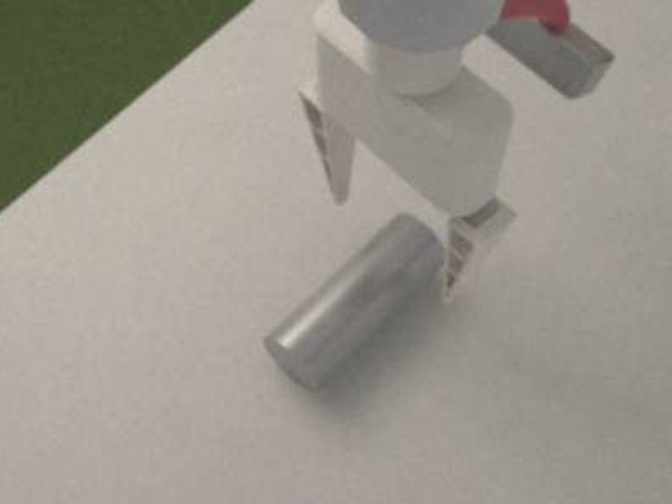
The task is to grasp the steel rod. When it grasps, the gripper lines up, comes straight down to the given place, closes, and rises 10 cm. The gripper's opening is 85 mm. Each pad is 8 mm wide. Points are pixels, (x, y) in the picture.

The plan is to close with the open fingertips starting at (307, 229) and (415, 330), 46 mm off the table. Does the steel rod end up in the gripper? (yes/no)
no
